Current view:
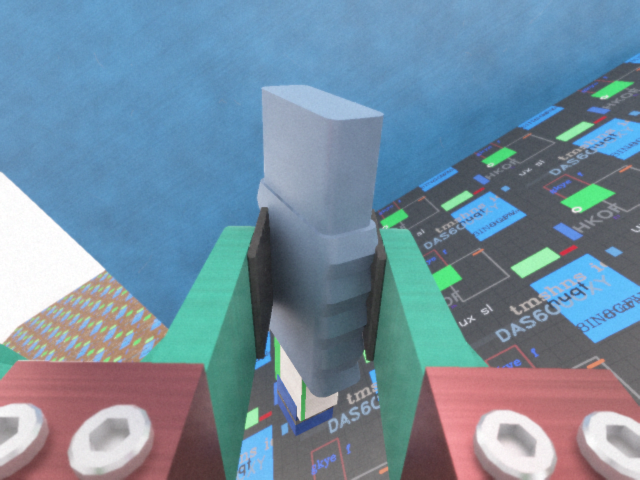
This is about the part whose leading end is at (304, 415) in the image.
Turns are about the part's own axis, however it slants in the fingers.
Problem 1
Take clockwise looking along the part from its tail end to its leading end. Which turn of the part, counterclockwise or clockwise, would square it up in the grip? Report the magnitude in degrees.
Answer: 30° clockwise
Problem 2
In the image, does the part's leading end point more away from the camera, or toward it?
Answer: away
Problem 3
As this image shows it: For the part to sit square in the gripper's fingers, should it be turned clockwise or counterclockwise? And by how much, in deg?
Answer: 30° clockwise
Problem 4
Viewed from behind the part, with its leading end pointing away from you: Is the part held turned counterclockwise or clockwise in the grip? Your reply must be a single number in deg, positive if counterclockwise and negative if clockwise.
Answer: 30
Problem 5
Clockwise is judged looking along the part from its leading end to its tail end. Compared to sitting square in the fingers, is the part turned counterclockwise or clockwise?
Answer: clockwise
